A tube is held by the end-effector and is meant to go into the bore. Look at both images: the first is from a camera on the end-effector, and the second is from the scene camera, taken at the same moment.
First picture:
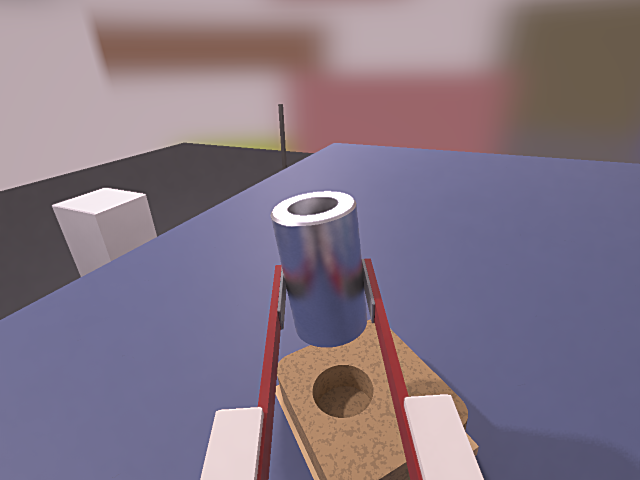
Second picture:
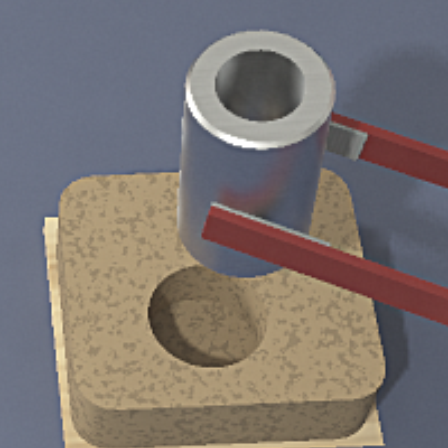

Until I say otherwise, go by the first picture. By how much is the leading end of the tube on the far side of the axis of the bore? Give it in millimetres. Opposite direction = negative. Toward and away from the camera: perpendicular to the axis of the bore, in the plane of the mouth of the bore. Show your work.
The first picture: tip at (330, 321), bore at (342, 389)
The second picture: tip at (243, 221), bore at (207, 315)
Let g be the gap along the axis, d the offset away from the first picture's camera, and s the offset to the right in the first picture
s ≈ -2.4 mm
In the first picture it looks 31.3 mm out along the axis: 0.6 g + 0.8 d + 0.01 s = 31.3
In the second picture it looks 3.6 mm across the axis (right is positive): -0.99 d + 0.11 s = 3.6
Solving: g = 57.4 mm, d = -3.9 mm
Answer: -3.9
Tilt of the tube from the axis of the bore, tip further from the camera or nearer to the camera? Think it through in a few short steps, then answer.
If it were straight, the tube would be seen about 47° from end-on
It's seen about 51° from end-on
Its tail end leans 51 - 47 = 4° further from the camera, so its tip points nearer to the camera
Answer: nearer
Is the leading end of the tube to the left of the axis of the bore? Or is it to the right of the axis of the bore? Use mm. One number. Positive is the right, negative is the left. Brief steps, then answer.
Tip at (330, 321), bore at (342, 389)
Gap along the axis ≈ 57.4 mm
Pushed straight in, it lands at (339, 395)
Its miss has a component of 4.1 px to the left
Scale that way ≈ 1.71 px/mm
Offset = 4.1 / 1.71 = 2.4 mm
Answer: -2.4
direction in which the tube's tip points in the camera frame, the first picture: [0.14, 0.88, 0.45]
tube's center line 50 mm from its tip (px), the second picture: (256, 112)
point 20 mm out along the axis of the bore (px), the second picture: (215, 281)
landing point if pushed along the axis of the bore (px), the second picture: (217, 326)
